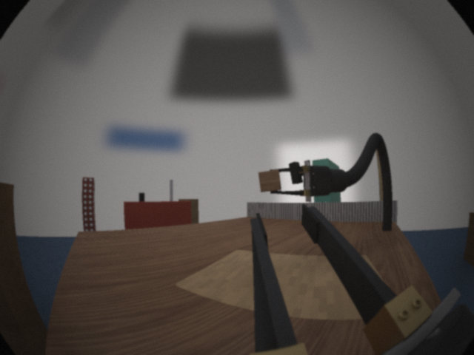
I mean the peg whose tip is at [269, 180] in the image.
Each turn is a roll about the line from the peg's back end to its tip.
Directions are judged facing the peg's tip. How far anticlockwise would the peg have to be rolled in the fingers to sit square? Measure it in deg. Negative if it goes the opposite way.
-5.6
